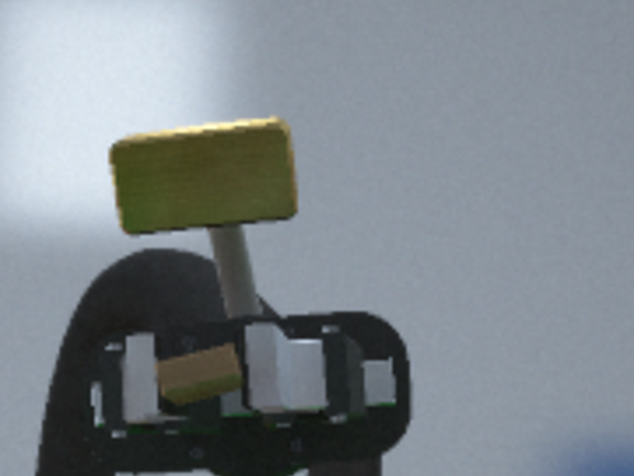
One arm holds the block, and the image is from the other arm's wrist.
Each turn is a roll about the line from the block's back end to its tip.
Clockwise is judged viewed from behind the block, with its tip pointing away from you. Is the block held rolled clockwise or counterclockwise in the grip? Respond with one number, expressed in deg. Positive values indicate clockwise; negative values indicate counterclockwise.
10
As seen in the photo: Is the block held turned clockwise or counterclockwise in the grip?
counterclockwise
